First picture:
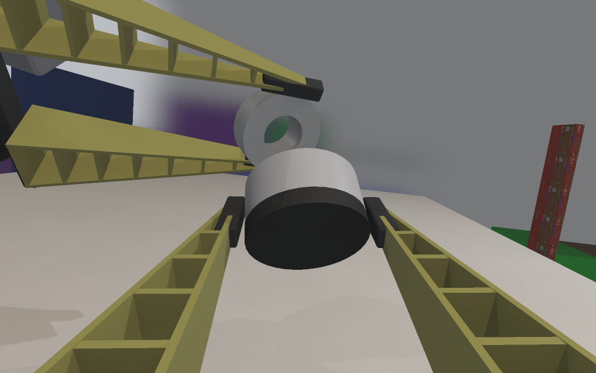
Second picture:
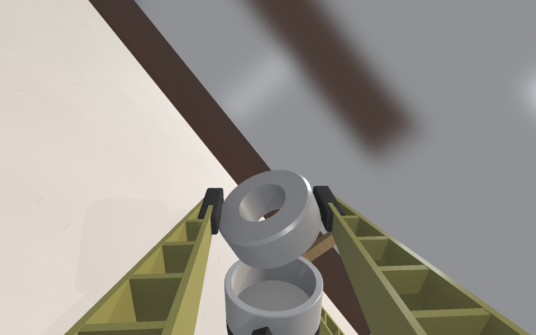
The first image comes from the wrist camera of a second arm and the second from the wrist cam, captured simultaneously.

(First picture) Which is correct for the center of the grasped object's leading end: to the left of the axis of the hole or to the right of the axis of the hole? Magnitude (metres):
left, 0.0049 m
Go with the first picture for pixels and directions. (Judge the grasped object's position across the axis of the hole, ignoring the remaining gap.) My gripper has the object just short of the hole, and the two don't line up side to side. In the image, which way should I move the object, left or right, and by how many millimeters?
Right, 4.9 mm
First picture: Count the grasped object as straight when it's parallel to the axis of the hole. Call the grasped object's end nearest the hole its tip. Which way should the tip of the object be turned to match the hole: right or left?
Left
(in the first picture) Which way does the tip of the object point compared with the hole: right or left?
Right
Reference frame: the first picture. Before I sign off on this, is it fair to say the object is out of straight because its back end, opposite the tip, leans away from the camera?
Yes
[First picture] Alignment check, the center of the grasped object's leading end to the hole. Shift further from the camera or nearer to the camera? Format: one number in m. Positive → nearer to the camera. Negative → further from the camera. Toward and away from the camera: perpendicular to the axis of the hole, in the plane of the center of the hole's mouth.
-0.0018
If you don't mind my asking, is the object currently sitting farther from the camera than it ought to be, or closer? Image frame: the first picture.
closer
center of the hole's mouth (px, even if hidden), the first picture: [301, 187]
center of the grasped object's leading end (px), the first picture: [283, 135]
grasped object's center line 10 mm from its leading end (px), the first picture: [274, 128]
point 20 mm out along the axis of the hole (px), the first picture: [296, 152]
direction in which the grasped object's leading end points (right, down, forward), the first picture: [0.44, 0.47, -0.76]
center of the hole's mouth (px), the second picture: [273, 278]
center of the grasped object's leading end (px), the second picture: [275, 226]
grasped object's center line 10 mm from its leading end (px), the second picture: [266, 210]
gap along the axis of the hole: 0.0294 m
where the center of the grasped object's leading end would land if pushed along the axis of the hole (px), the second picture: [274, 286]
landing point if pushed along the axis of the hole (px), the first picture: [288, 186]
